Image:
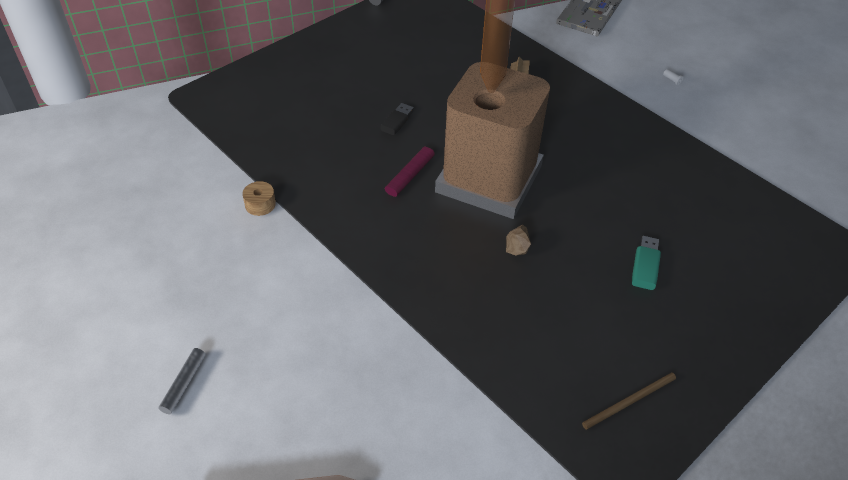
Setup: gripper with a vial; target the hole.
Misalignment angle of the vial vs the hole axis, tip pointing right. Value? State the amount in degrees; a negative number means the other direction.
0
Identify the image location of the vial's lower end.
[491, 90]
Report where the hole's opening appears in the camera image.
[489, 99]
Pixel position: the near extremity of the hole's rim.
[488, 108]
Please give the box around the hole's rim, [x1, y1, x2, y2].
[475, 91, 502, 108]
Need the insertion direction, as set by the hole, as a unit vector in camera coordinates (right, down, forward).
[-0.02, 0.65, 0.76]
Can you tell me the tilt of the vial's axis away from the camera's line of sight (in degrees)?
52
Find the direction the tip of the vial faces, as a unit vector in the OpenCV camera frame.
[-0.02, 0.65, 0.76]
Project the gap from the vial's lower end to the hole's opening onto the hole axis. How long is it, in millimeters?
7.0 mm
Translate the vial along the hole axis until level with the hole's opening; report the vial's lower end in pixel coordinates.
[490, 98]
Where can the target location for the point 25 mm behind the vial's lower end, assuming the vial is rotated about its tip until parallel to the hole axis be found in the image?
[494, 61]
